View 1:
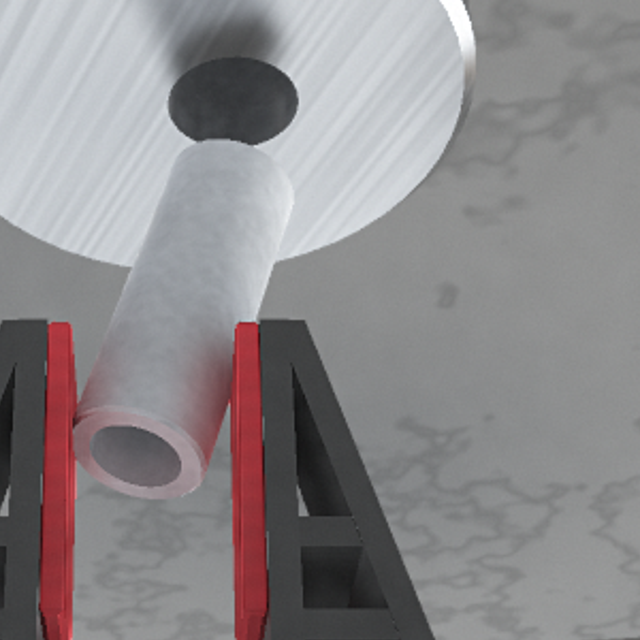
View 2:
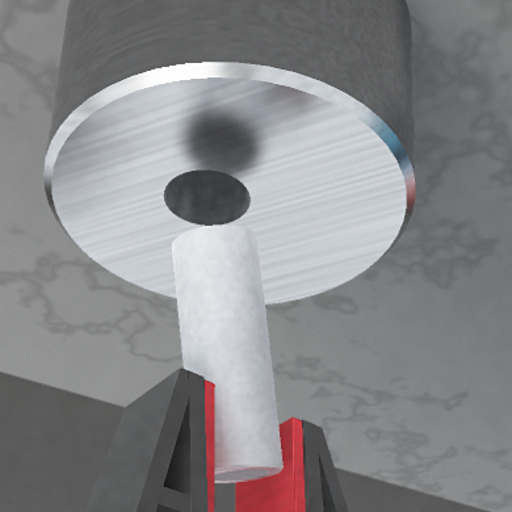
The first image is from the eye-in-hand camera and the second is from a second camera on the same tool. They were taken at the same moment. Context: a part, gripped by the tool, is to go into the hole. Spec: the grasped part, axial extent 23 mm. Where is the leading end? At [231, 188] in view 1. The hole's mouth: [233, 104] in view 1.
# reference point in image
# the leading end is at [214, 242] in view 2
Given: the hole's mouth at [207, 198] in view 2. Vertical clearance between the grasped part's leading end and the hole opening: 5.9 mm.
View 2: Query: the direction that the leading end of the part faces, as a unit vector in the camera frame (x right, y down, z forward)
[-0.10, -0.98, 0.16]

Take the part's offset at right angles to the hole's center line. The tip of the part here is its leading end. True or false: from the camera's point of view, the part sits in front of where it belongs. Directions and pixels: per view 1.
False

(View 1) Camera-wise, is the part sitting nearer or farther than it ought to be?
farther

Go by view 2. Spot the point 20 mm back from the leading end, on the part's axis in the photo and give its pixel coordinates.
[236, 447]

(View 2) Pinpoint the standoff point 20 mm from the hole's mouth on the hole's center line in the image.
[194, 377]

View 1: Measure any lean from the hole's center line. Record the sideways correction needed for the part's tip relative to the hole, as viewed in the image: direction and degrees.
Left, 15°

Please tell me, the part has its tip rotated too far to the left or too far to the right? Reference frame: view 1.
Too far to the right.

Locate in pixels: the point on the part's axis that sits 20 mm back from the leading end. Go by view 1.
[147, 422]

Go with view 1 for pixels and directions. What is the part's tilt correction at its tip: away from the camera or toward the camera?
The tip needs 7° toward the camera.

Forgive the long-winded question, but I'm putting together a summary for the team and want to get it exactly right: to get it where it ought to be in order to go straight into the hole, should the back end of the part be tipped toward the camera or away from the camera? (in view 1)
Away

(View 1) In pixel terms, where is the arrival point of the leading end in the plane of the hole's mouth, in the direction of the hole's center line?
[229, 120]

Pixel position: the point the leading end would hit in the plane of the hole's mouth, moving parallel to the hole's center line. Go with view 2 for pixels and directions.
[218, 192]
